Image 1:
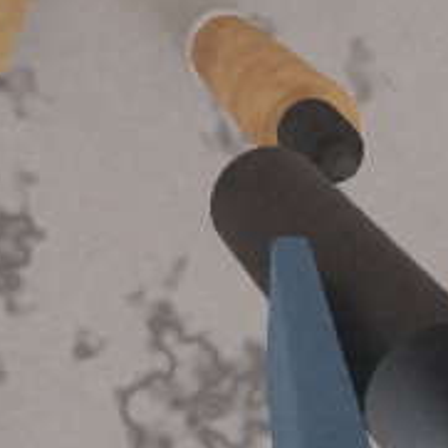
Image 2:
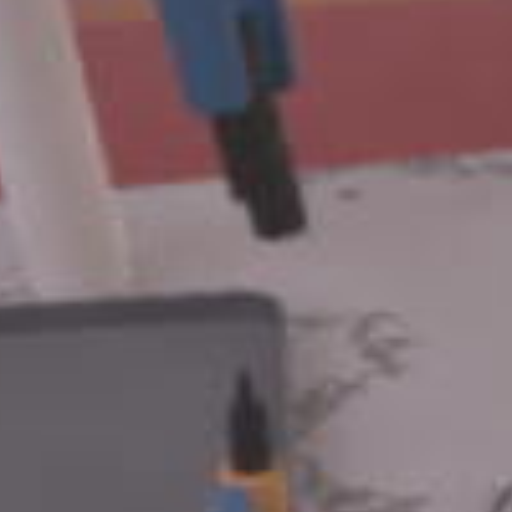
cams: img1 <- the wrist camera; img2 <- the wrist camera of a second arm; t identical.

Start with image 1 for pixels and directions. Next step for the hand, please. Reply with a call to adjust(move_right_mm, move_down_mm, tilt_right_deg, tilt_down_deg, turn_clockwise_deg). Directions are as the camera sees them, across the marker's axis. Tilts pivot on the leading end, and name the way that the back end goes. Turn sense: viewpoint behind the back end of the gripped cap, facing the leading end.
adjust(14.2, 2.4, -9, -7, 0)
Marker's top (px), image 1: (346, 167)
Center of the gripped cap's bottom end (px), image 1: (265, 200)
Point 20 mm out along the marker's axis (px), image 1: (386, 205)
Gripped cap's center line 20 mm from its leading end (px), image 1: (333, 276)
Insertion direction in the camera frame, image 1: [-0.03, -0.24, 0.97]
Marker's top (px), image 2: (243, 371)
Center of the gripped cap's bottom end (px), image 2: (281, 227)
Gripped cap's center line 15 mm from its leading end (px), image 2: (263, 161)
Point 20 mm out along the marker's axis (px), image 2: (235, 284)
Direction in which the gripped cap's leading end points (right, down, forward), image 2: [0.21, 0.80, 0.56]
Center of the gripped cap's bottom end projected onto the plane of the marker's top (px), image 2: (289, 347)
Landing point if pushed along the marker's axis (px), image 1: (229, 148)
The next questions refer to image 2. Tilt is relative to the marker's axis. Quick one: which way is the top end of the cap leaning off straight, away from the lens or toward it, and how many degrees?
Toward the lens, 3°
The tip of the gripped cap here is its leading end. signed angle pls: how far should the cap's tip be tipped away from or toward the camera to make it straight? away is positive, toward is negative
-3°
